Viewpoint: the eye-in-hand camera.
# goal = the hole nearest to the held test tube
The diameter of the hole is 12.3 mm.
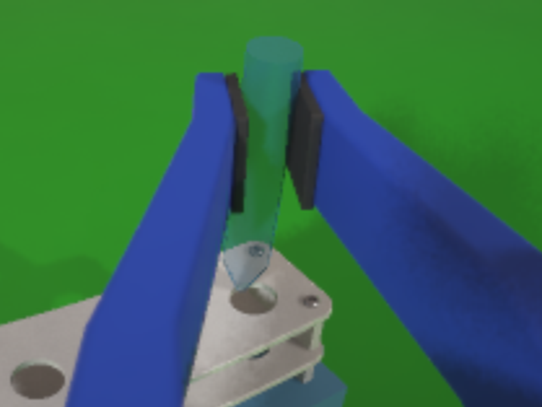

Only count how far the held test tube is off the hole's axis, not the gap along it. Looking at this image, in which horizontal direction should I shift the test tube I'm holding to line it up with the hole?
To the right.
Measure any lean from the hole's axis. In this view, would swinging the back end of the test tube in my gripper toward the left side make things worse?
No
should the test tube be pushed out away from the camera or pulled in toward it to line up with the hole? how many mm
pulled in toward the camera, 3 mm
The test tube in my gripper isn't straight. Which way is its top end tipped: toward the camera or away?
Toward the camera.
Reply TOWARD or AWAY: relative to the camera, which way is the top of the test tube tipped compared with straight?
TOWARD
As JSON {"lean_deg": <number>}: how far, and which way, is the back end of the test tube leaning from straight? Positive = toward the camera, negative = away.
{"lean_deg": 4.8}
